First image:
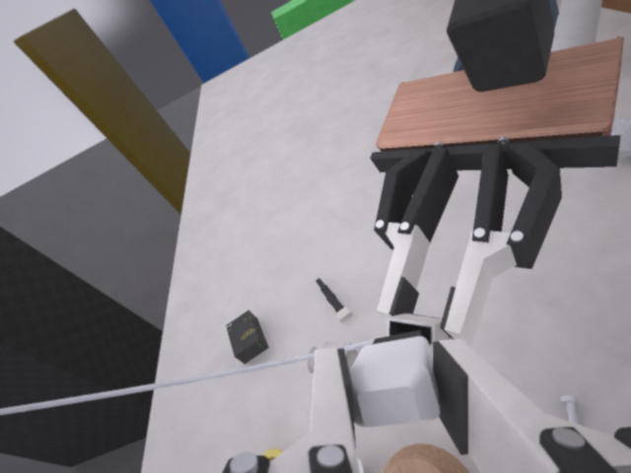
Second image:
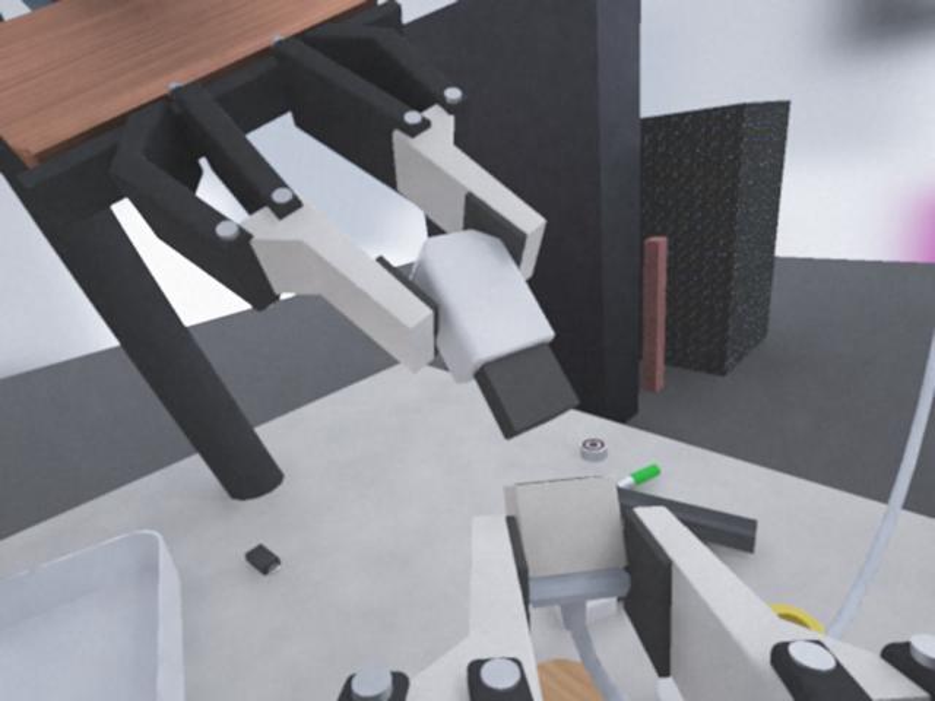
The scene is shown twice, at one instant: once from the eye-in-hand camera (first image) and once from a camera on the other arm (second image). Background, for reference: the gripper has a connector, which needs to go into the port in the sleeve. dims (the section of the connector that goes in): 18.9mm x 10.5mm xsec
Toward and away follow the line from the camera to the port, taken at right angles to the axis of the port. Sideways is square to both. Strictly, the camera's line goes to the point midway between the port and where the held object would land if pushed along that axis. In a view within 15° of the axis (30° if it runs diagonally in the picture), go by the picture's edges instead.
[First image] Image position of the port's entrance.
x=409, y=336

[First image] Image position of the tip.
x=400, y=347

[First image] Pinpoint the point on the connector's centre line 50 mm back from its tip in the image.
x=388, y=403

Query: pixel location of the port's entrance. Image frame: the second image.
x=556, y=480

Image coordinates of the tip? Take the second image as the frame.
x=539, y=424

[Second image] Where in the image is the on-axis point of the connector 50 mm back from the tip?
x=448, y=250

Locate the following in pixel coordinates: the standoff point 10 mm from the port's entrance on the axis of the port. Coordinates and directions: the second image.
x=550, y=435

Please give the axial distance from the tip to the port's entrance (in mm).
13 mm

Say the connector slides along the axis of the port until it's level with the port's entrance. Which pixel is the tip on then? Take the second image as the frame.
x=546, y=481

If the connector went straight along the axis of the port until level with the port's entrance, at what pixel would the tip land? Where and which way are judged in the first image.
x=412, y=342

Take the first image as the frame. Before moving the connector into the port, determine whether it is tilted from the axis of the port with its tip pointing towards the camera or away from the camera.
Away

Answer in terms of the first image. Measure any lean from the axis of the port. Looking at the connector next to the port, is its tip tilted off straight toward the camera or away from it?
Its tip is tilted off away from the camera.

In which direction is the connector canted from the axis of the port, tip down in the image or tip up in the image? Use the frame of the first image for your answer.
Up

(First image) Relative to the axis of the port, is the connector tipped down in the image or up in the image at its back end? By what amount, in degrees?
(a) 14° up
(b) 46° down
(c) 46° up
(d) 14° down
d

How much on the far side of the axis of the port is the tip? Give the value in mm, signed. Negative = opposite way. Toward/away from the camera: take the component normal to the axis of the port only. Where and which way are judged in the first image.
0

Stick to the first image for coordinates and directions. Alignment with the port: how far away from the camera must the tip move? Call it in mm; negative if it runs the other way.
0

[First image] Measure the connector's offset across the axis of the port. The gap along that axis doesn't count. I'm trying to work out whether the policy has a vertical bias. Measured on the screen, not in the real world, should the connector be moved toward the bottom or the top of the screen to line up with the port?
Top

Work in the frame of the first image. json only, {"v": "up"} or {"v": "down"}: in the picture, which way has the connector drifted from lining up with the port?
{"v": "down"}

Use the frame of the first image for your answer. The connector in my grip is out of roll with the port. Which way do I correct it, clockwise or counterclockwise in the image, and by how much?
Clockwise, by 16°.
